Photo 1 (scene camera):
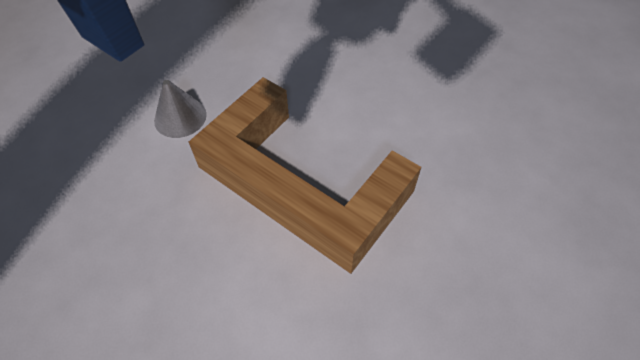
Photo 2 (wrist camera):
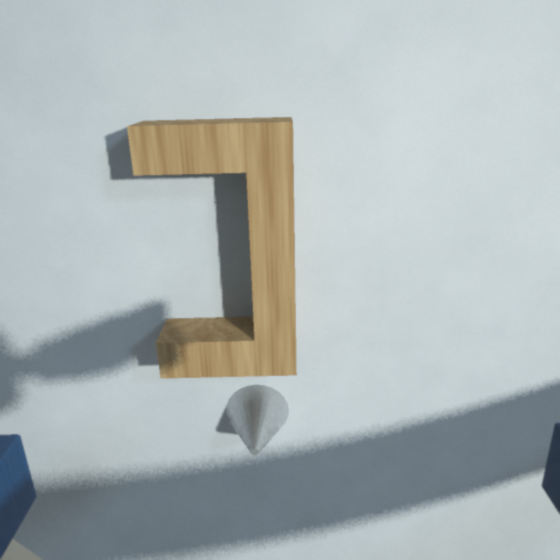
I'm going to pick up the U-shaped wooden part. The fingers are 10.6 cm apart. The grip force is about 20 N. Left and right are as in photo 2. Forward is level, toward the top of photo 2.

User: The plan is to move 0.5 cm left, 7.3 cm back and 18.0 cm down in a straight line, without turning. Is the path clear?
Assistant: No.
